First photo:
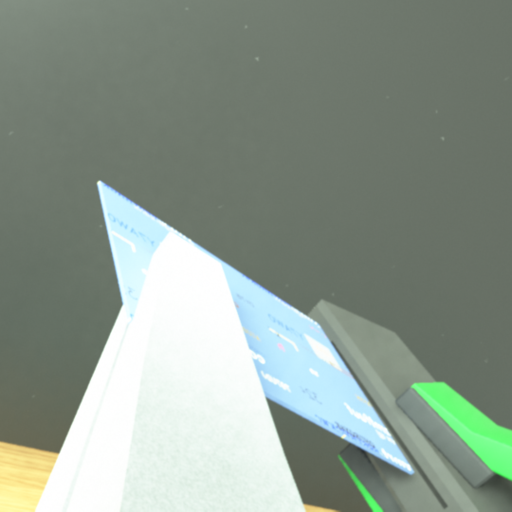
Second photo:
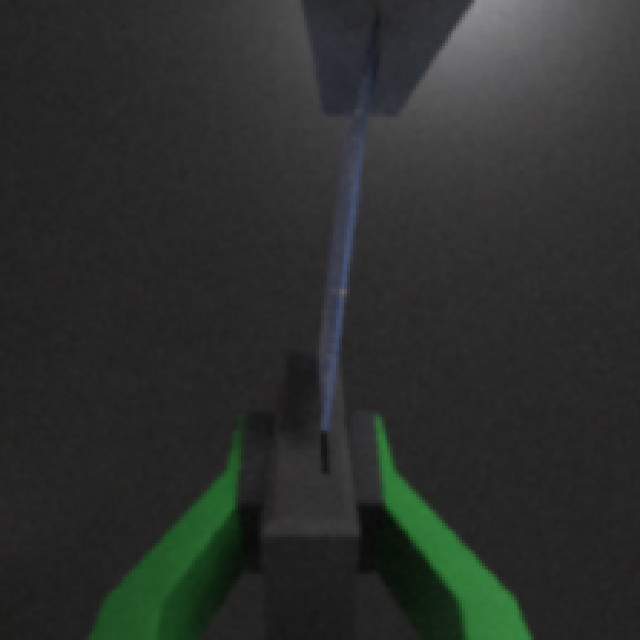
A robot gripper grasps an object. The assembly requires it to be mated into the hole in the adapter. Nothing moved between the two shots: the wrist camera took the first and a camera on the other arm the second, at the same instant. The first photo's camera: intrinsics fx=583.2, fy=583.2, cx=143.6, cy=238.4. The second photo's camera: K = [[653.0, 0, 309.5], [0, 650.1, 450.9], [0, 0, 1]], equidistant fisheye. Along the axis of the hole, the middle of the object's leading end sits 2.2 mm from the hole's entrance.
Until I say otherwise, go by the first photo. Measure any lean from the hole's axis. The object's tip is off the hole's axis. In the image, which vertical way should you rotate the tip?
Up
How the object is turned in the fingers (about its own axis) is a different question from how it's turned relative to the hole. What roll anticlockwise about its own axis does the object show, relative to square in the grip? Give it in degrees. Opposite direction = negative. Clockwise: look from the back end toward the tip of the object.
0
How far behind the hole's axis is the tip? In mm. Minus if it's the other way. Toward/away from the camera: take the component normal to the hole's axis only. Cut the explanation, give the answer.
+6.7
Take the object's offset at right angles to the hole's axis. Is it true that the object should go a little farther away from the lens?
No
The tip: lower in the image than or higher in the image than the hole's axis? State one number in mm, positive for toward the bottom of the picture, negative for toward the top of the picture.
-4.1
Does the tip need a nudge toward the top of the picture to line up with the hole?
No
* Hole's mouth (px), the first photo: [380, 413]
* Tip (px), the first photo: [358, 389]
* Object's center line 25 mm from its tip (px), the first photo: [299, 353]
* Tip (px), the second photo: [321, 389]
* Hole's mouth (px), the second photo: [323, 412]
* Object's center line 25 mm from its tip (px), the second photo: [335, 280]
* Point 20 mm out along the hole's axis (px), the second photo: [324, 323]
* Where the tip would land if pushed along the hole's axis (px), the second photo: [321, 398]
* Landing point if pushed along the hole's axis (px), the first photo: [363, 391]
